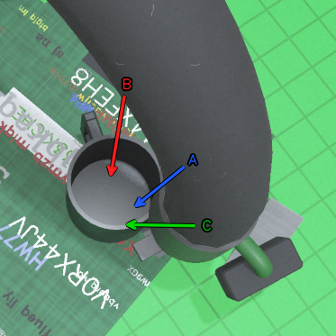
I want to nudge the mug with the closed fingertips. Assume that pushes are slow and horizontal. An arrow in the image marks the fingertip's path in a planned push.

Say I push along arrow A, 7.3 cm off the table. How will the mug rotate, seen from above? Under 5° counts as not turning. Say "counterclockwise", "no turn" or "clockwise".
clockwise

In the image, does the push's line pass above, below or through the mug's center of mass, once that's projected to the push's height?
Below it

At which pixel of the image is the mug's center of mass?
(109, 186)

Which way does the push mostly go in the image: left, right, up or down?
left
